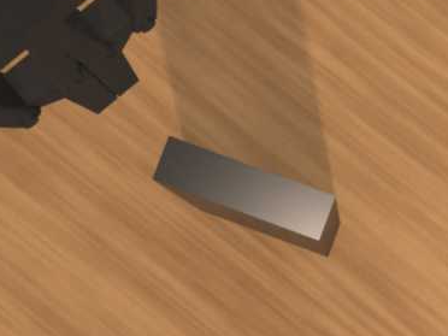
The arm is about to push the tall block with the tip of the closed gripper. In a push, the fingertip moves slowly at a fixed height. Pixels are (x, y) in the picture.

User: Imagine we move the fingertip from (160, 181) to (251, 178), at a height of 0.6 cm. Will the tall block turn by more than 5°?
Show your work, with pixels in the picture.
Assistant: In the picture, it goes mostly right.
The center of mass is at (258, 204). Projected to the push's height, it's at (269, 215).
The push's line passes above the center of mass.
Pushing right, above the center of mass, turns it clockwise.
Answer: Yes
